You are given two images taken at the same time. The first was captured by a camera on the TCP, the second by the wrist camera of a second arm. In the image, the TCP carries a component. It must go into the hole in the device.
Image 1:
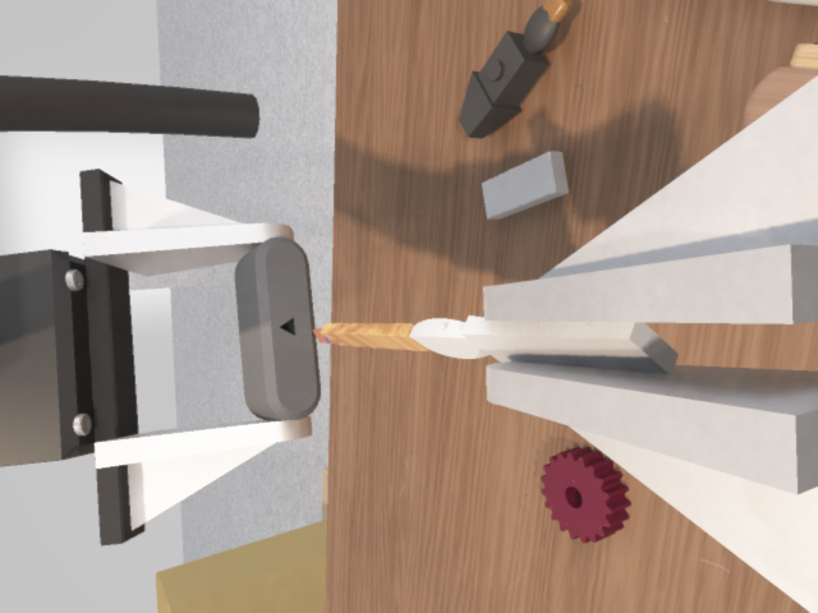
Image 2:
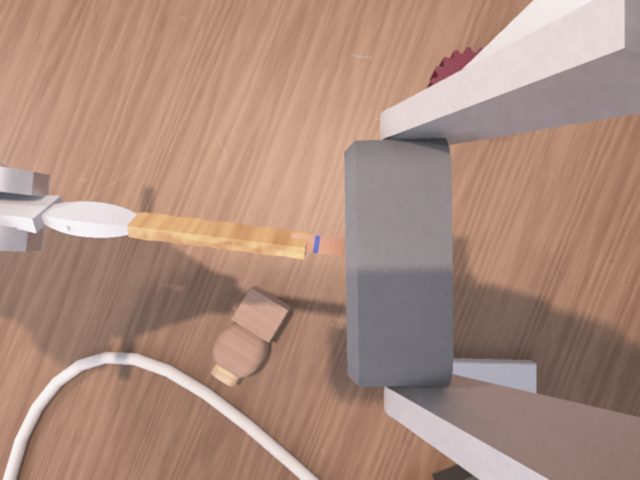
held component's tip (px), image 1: [319, 333]
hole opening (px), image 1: [289, 326]
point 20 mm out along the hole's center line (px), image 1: [328, 313]
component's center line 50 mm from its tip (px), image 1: [452, 338]
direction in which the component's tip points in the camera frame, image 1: [-0.54, 0.01, 0.84]
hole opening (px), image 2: [345, 262]
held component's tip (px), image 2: [343, 250]
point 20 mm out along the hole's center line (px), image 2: [232, 264]
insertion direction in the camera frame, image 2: [1.00, -0.01, -0.07]
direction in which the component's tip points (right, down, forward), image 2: [0.99, 0.12, -0.06]
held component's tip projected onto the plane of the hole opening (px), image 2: [345, 250]
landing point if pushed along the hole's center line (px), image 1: [318, 333]
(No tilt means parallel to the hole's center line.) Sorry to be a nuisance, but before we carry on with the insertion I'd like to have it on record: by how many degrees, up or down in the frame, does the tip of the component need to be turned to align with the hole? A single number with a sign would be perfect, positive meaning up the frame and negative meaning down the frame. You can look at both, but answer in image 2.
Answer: +7.8°
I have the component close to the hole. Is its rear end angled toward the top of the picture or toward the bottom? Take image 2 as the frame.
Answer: Top
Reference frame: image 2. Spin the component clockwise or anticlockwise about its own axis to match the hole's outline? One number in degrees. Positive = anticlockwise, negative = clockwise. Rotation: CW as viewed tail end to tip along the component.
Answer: +32.0
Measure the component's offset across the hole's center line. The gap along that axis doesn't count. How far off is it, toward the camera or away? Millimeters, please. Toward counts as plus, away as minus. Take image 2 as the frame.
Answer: -6.8 mm
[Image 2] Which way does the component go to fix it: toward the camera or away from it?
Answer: Toward the camera, 6.8 mm.
